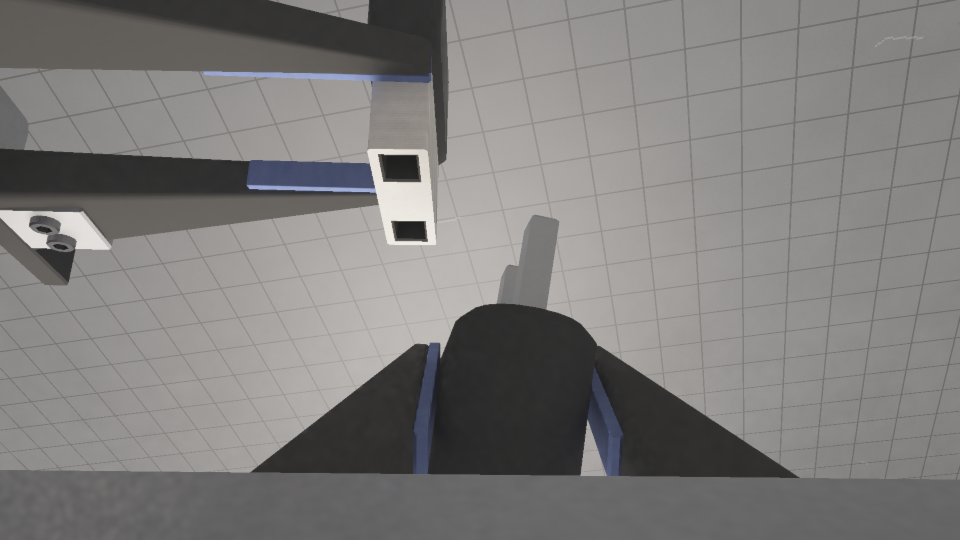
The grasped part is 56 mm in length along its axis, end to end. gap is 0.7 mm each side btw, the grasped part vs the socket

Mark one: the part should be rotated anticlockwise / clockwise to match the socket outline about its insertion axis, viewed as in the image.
anticlockwise
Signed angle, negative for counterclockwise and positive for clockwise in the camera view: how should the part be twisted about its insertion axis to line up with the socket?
-7°
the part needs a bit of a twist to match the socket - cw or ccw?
ccw
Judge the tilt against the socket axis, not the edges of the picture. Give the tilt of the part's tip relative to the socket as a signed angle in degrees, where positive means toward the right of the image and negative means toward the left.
+9°
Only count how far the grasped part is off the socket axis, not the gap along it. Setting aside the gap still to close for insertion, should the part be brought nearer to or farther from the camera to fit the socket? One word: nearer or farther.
farther
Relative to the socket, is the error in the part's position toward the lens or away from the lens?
Toward the lens
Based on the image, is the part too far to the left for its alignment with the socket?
No
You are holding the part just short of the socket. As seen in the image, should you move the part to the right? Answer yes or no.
No
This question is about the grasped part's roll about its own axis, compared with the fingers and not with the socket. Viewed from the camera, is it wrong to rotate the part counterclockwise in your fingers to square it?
No
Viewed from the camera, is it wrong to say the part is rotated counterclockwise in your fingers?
Yes
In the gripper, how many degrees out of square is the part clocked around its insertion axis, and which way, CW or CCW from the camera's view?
7° CW
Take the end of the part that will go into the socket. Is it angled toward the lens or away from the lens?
Toward the lens
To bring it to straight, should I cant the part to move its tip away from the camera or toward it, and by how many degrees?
Tip away from the camera, 4°
